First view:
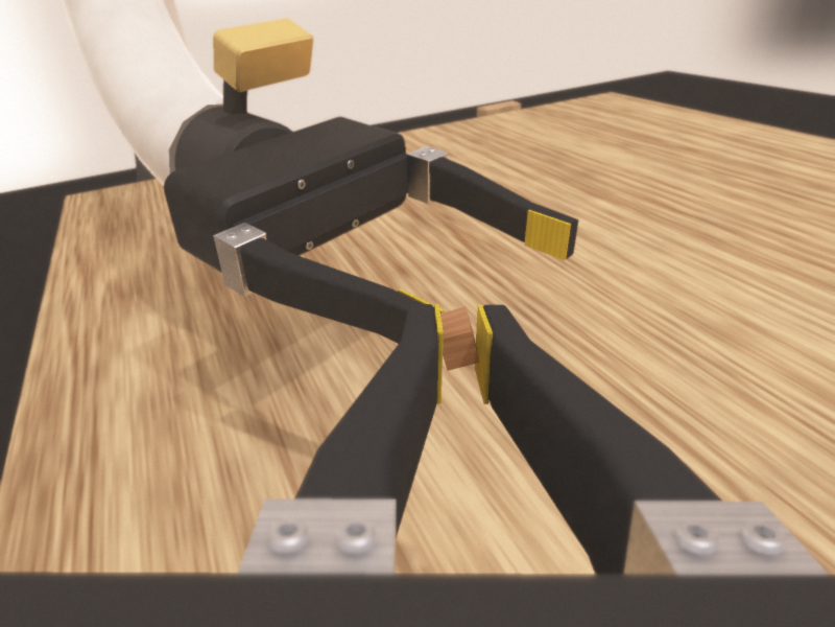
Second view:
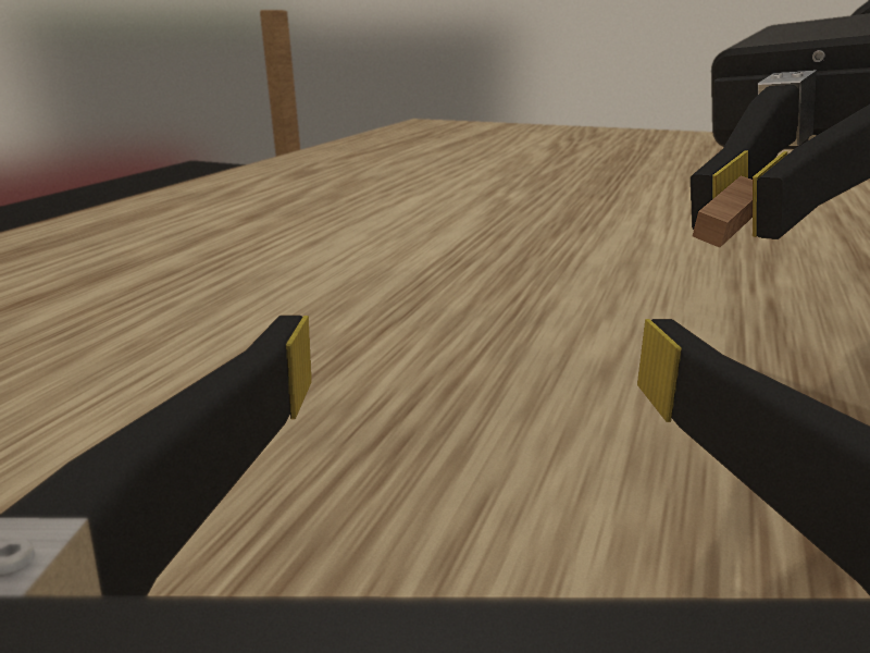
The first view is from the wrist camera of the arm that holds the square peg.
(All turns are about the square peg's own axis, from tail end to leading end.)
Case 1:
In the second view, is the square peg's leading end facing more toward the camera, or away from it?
toward
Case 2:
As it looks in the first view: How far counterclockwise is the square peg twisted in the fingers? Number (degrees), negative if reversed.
17
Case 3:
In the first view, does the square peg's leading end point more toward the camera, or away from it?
away
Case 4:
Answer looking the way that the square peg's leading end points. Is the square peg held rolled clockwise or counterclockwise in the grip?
counterclockwise
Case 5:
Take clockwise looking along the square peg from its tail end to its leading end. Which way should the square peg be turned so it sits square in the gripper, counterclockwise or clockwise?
clockwise
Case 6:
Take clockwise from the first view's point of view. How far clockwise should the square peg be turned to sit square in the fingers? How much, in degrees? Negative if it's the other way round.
17
